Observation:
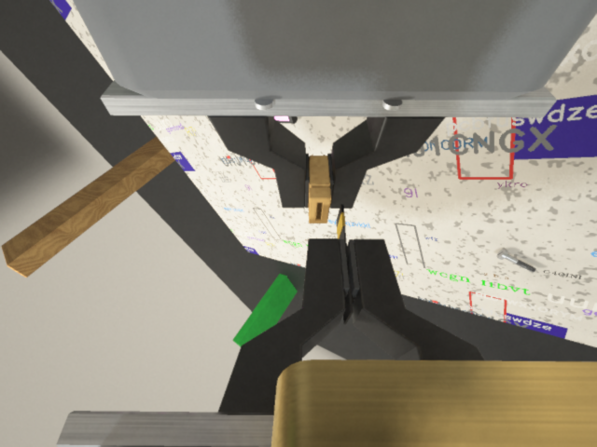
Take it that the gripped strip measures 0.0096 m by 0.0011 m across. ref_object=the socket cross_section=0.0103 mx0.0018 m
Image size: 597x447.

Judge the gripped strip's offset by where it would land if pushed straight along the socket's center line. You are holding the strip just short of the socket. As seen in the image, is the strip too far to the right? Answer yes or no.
Yes

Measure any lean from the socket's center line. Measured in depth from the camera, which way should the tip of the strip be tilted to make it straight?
Toward the camera

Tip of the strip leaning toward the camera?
No

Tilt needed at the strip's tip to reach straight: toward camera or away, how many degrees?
Toward, 4°
